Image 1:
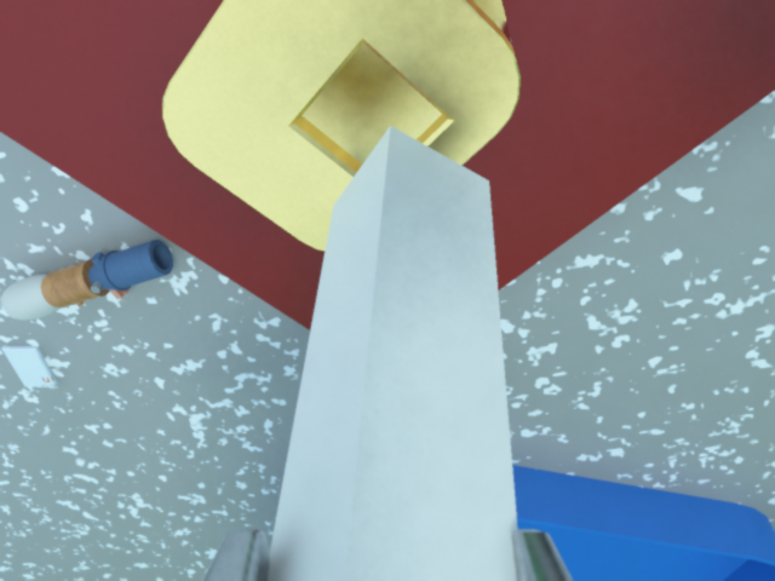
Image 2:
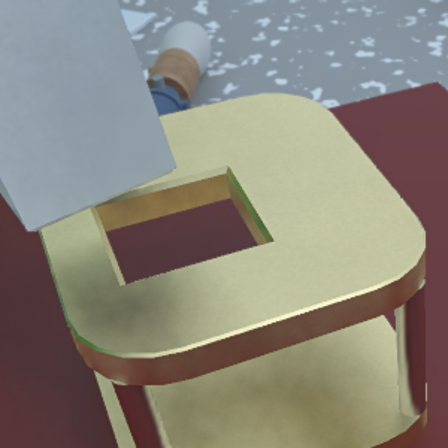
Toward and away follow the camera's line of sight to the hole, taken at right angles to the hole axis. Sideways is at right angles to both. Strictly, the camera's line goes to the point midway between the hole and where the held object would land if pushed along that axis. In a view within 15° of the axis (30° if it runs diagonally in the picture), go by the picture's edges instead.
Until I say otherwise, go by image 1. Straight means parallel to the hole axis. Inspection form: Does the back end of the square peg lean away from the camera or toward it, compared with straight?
The back end leans 7° away from the camera.
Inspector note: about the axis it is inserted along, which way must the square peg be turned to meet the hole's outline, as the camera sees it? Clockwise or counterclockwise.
clockwise
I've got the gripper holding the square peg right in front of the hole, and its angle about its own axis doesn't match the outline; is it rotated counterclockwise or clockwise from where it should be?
It's rotated 10° counterclockwise from where it should be.
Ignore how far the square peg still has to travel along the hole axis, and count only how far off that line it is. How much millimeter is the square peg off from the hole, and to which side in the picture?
10 mm to the right
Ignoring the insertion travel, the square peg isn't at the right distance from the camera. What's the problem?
It's too far from the camera.
